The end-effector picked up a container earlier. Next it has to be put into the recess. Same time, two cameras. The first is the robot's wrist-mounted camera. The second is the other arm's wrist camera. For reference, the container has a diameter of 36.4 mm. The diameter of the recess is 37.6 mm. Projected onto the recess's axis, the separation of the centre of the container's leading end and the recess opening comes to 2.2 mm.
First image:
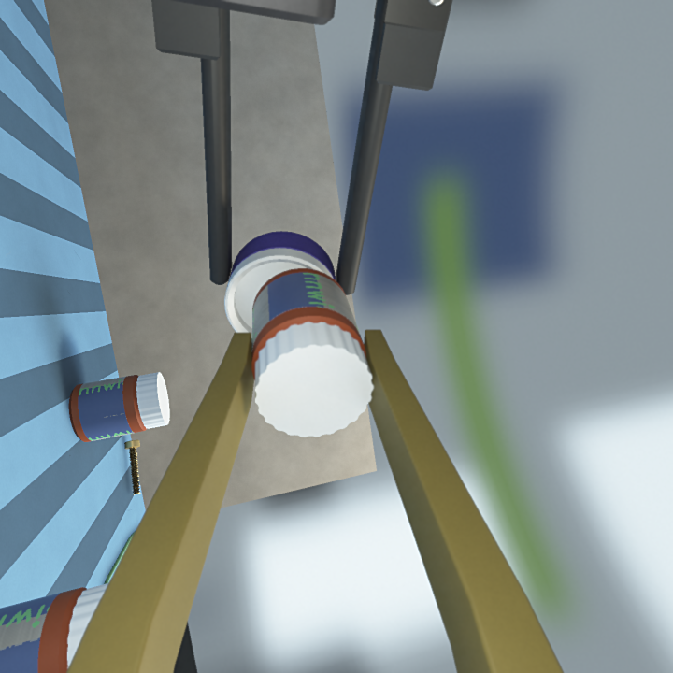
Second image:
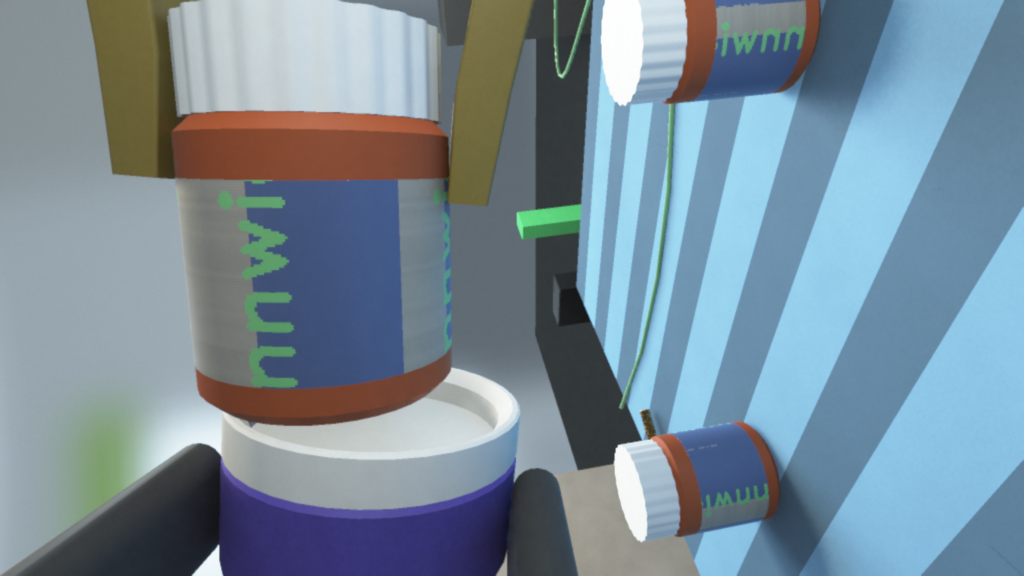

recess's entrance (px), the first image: (282,308)
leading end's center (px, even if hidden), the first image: (300,309)
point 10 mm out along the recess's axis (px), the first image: (281,322)
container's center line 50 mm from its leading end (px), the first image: (315,393)
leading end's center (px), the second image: (332,381)
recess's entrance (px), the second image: (379,396)
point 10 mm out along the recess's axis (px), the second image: (382,333)
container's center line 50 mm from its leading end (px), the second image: (312,32)
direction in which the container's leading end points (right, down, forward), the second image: [-0.01, 0.98, 0.20]
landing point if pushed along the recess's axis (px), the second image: (331,395)
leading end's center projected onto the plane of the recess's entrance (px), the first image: (300,306)
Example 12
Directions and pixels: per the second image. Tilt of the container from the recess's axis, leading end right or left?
right
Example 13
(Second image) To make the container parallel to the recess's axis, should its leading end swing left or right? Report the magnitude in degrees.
left, 5°
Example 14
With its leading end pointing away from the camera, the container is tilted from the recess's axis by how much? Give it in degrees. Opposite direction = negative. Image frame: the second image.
2
